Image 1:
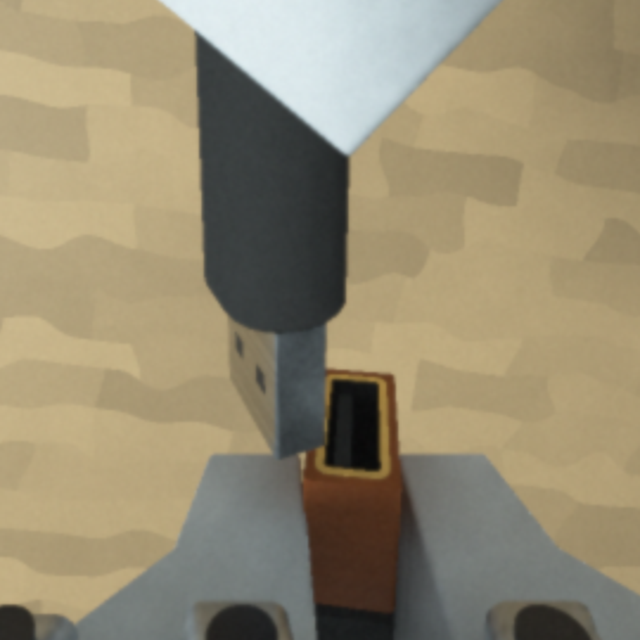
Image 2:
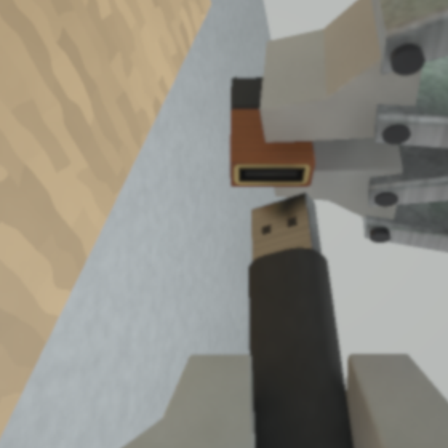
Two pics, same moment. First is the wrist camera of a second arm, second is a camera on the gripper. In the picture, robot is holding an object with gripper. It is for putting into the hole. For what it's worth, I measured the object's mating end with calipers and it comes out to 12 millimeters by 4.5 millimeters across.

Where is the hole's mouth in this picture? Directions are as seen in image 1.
[353, 420]

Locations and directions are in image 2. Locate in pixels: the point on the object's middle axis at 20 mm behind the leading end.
[290, 307]

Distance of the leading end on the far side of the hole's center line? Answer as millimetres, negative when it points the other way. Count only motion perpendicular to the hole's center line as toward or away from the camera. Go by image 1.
-1.9

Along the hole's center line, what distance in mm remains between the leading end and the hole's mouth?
2.2 mm

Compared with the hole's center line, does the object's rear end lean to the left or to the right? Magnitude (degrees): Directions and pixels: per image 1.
0.2 degrees right

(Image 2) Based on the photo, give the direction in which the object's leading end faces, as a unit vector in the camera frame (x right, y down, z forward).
[0.00, -0.76, 0.65]

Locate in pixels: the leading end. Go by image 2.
[282, 205]

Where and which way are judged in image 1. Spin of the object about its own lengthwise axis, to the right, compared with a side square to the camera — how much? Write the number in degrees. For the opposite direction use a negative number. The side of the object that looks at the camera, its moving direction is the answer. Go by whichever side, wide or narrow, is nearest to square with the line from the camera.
22.4

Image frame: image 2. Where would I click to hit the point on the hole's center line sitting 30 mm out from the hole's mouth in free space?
[281, 344]

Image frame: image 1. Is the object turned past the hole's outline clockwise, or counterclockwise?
counterclockwise

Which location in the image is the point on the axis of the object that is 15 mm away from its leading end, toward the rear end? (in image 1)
[272, 259]

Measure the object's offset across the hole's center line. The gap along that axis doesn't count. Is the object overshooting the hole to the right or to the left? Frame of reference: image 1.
left

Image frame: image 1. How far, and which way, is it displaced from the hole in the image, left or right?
7.3 mm left

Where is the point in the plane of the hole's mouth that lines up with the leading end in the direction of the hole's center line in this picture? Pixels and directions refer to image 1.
[273, 431]

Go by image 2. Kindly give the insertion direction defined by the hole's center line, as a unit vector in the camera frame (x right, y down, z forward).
[0.00, -0.76, 0.65]

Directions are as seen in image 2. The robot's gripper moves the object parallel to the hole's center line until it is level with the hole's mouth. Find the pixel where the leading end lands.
[281, 195]

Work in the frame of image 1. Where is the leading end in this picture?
[273, 410]

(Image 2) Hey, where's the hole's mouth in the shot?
[271, 174]

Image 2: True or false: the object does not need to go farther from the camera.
True

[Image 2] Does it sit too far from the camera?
Yes.

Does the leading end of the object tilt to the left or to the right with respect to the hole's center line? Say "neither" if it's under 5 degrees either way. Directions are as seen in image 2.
neither

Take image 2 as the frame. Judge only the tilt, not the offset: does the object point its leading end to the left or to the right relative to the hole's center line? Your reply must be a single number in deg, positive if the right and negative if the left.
0.0

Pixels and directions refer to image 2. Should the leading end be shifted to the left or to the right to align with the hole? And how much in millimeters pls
1.7 mm left

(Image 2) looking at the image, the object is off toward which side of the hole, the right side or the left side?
the right side
